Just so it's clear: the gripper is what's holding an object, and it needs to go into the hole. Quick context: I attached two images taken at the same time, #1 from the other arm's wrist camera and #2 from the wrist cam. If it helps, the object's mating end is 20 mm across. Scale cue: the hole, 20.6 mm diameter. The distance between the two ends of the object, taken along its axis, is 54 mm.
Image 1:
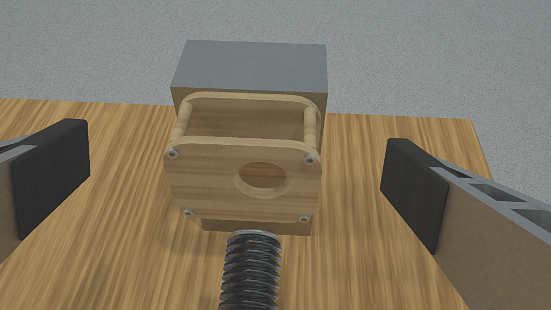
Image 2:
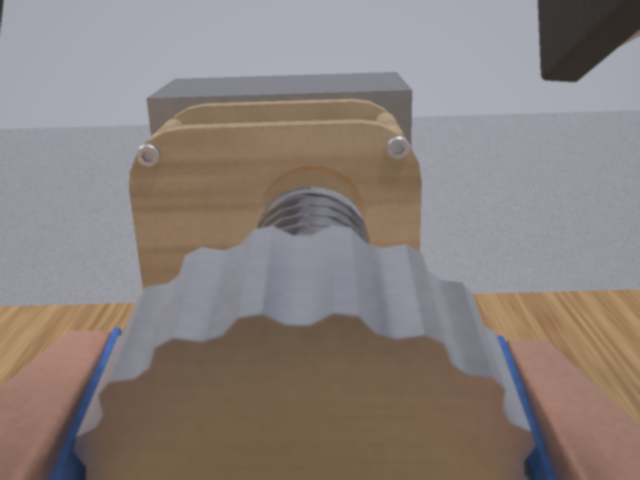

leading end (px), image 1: [255, 239]
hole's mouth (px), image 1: [262, 181]
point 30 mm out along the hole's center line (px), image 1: [255, 244]
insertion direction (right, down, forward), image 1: [0.06, -0.74, 0.67]
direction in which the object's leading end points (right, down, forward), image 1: [0.07, -0.84, 0.54]
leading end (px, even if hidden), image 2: [311, 235]
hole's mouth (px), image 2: [312, 218]
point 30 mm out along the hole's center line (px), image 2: [311, 273]
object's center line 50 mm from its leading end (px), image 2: [306, 463]
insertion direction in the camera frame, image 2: [0.00, -0.36, 0.93]
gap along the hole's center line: 32.7 mm
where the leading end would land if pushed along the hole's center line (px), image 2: [313, 182]
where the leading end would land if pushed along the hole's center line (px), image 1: [262, 168]
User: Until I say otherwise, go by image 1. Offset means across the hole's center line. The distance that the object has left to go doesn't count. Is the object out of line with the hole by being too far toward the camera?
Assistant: Yes
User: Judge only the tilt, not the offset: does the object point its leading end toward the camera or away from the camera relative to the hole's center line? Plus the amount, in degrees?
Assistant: toward, 9 deg
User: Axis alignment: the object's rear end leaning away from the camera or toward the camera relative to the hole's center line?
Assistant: away
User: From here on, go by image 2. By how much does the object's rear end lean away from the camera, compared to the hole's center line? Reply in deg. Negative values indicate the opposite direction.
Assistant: 9
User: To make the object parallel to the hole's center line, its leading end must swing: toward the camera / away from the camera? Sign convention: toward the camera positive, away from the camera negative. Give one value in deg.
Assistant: -9
